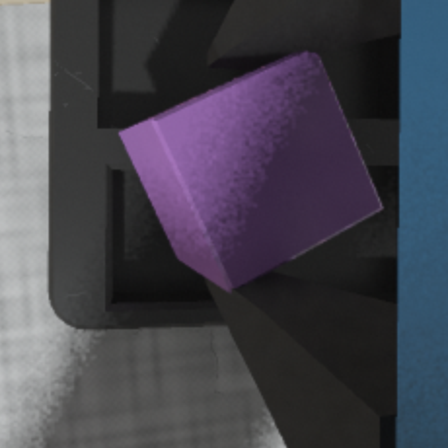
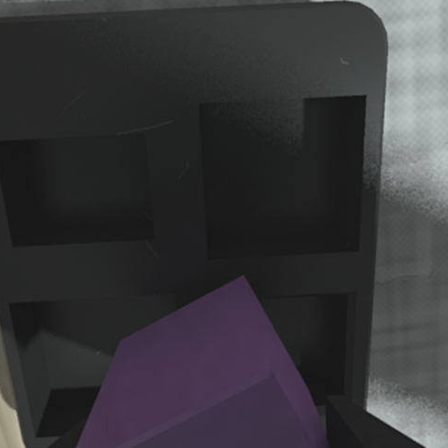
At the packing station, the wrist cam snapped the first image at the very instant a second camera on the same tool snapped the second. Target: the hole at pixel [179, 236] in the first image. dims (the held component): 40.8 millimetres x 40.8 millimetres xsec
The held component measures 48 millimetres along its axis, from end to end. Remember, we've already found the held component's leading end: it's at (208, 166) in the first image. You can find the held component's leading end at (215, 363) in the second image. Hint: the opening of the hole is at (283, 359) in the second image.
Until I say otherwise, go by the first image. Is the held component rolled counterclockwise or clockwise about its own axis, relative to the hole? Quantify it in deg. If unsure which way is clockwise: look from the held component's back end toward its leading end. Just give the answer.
counterclockwise, 26°

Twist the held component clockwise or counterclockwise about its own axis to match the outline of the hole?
clockwise

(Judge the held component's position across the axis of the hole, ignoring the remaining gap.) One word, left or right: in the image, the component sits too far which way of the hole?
right

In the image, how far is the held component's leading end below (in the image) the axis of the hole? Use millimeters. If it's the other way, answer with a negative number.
-22.2

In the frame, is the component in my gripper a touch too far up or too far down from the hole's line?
up

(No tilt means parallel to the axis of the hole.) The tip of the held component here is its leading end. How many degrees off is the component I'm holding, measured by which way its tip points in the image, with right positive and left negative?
-6°

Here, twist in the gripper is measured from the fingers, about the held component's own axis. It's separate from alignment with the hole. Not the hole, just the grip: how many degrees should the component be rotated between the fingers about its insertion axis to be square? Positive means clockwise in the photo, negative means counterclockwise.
26°
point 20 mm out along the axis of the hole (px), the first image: (188, 245)
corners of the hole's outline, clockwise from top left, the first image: (112, 169), (244, 170), (243, 301), (111, 305)
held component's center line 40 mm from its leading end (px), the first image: (259, 166)
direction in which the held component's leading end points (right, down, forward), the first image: [-0.24, -0.01, 0.97]
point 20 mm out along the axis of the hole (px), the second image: (297, 405)
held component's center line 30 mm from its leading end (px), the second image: (219, 438)
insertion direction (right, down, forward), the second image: [-0.02, -0.26, 0.97]
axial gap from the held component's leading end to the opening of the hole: 9.9 mm
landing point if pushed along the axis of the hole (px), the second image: (214, 343)
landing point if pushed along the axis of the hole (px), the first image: (202, 166)

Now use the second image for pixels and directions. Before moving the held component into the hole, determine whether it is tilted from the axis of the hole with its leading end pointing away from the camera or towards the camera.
away
